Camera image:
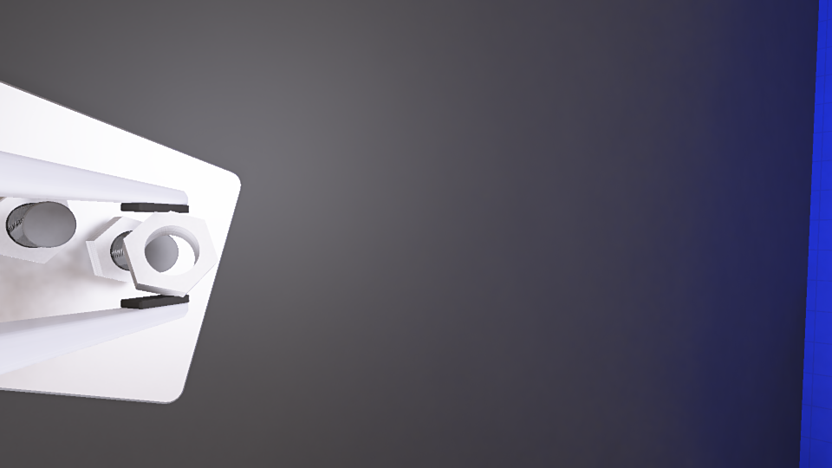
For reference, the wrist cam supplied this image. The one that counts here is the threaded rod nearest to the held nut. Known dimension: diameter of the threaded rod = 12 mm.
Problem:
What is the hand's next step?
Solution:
Tilt the held nut's rear end 13 degrees toward the bottom of the picture and 16 degrees away from the viewer, pivoting on its leading end. Move the held nut 1.4 mm toward the top of the picture and 1.5 mm away from the viewer. Then slide it straight on.
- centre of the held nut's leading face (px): [168, 258]
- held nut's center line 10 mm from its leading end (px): [172, 250]
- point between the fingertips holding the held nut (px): [180, 253]
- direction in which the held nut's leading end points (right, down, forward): [-0.47, 0.24, 0.85]
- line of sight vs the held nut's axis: 13 degrees
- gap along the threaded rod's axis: 12.8 mm
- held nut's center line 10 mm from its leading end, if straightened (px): [183, 259]
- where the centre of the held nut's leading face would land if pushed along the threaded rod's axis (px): [152, 257]
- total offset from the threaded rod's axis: 2.1 mm
